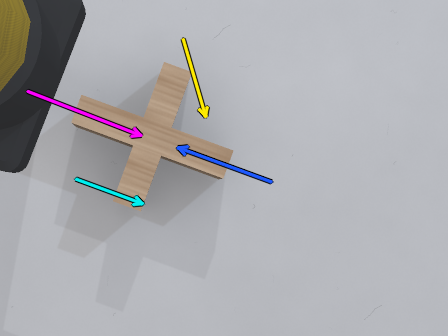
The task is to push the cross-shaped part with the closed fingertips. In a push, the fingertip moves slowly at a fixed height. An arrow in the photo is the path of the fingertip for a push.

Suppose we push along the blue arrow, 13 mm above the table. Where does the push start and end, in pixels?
From [271, 181] to [178, 147]

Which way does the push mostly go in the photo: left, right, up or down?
left

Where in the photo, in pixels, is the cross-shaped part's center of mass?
[152, 138]

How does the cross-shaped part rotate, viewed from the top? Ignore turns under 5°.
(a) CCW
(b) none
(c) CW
b
